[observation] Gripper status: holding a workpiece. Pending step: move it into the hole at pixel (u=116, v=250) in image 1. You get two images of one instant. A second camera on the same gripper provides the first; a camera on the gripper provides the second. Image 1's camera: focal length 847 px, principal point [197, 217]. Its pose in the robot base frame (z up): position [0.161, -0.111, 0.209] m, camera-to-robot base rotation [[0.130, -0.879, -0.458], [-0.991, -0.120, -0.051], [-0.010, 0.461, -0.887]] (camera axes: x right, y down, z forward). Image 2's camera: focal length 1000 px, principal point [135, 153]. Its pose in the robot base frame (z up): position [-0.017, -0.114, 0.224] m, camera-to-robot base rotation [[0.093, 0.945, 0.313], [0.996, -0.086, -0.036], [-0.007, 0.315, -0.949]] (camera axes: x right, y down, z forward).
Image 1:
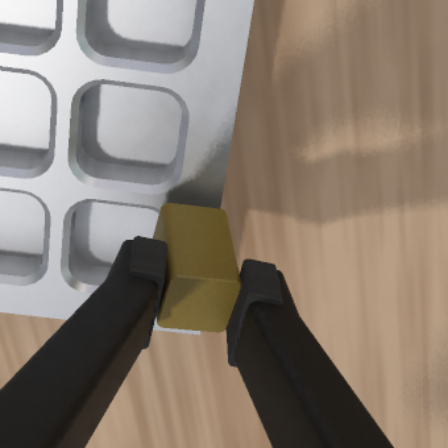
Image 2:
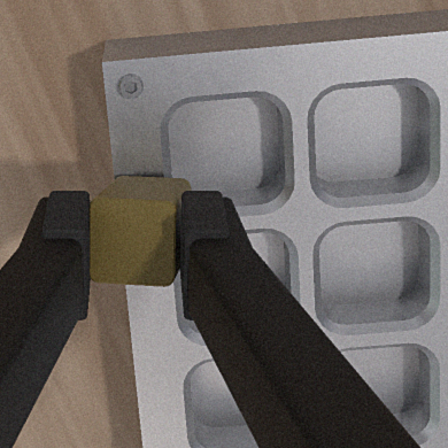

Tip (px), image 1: [187, 231]
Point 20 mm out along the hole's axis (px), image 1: [108, 293]
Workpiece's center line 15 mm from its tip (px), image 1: [194, 272]
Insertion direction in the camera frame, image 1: [0.01, -0.46, 0.89]
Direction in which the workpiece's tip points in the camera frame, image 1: [-0.10, -0.63, 0.77]
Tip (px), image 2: [151, 215]
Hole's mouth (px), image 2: [227, 156]
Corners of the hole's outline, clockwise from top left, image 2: [166, 106], [282, 96], [287, 205], [175, 214]
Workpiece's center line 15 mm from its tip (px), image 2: [140, 230]
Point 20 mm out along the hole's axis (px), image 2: [236, 189]
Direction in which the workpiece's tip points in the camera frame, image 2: [0.16, -0.14, 0.98]
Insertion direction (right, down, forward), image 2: [0.01, -0.31, 0.95]
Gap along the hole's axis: 3.9 mm
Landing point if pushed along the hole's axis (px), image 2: [151, 208]
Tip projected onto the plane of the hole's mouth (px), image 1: [188, 223]

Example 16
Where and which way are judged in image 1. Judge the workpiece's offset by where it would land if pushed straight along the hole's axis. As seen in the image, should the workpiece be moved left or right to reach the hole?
Left

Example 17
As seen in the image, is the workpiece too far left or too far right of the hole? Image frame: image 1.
Too far right

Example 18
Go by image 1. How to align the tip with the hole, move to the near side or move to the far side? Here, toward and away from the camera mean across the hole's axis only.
Far side

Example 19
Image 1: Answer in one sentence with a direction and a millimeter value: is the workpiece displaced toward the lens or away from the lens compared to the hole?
It is displaced 10.2 mm toward the lens.

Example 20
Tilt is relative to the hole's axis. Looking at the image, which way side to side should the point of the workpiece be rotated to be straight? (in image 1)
Right

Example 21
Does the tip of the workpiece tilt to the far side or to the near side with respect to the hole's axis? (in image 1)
Near side

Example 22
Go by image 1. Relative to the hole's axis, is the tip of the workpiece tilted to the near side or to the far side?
Near side

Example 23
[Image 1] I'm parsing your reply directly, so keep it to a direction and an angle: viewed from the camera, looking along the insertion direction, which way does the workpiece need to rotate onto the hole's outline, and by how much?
counterclockwise 5.3°

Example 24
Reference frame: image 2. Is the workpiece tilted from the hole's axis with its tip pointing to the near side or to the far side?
Far side

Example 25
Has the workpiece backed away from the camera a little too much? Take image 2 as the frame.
Yes

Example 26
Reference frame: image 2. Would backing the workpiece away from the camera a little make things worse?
Yes
